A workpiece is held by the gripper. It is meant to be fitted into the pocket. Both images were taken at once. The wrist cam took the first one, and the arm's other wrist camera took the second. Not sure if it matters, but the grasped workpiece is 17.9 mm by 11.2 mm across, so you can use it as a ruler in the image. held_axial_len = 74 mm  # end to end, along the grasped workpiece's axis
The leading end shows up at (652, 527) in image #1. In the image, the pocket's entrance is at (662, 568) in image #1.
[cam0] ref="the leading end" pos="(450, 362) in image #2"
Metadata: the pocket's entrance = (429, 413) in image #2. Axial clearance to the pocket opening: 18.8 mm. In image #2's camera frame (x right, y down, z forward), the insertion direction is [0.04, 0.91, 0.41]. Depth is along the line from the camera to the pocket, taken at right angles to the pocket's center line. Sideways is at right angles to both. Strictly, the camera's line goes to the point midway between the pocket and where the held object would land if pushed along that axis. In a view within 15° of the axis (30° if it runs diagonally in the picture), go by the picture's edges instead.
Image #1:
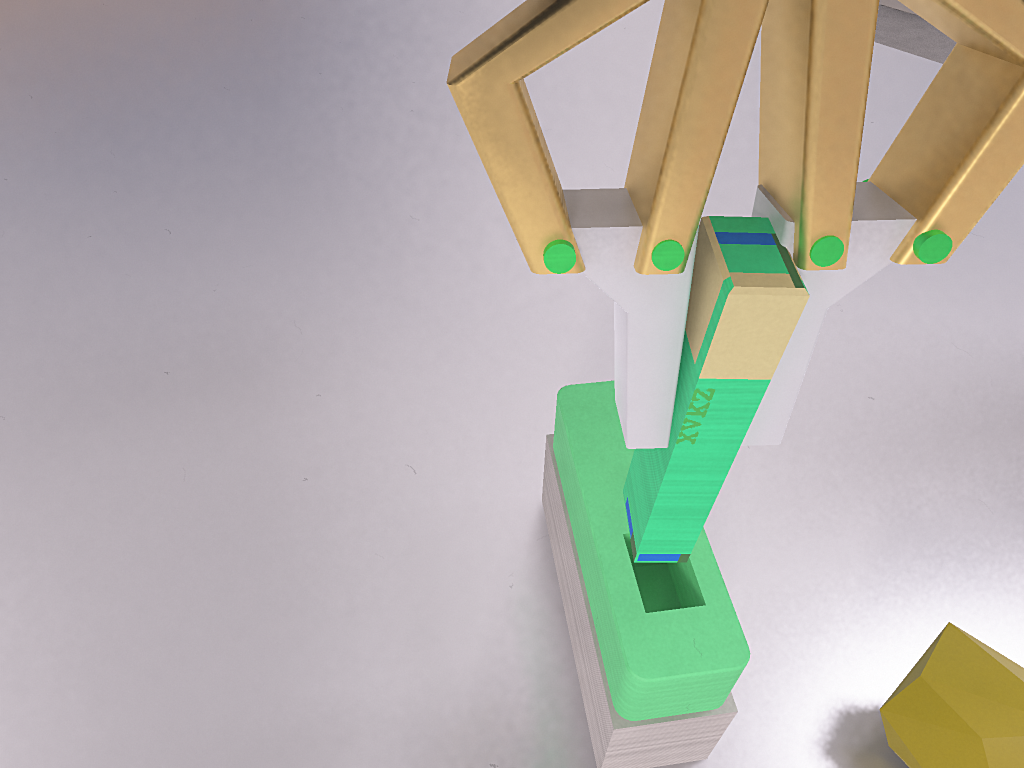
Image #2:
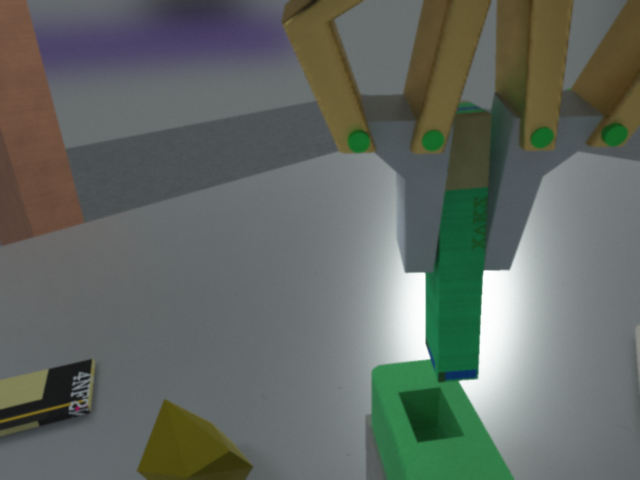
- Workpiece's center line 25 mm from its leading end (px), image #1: (678, 457)
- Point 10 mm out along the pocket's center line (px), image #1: (670, 546)
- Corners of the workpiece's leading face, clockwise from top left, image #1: (625, 495), (668, 495), (681, 561), (636, 560)
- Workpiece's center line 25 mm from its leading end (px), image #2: (451, 288)
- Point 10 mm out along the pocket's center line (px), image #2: (430, 387)
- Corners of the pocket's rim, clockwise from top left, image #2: (397, 392), (440, 387), (464, 436), (417, 442)
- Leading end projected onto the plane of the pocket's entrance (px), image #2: (446, 411)
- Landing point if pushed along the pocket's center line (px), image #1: (640, 570)

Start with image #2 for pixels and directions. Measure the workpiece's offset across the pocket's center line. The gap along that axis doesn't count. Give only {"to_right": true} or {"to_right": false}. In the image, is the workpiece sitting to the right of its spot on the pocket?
{"to_right": true}

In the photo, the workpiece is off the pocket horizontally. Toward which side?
The right side

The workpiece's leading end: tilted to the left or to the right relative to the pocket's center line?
Right

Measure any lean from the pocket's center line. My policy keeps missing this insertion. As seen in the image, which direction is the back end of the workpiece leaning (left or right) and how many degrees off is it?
Left, 3 degrees

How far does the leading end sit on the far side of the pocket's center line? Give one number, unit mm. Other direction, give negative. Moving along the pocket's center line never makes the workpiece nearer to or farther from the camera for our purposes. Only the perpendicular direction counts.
1.9

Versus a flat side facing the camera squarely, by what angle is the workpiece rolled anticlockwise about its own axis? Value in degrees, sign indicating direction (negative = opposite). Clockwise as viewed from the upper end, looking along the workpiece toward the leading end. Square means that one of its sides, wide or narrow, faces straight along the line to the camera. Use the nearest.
15

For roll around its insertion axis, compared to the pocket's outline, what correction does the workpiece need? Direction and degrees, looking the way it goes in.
Counterclockwise 7°

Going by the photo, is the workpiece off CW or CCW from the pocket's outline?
It's off 7° CW.

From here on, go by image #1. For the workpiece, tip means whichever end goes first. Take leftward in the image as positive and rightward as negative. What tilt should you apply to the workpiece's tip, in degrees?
-3°

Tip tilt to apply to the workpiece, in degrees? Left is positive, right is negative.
-3°
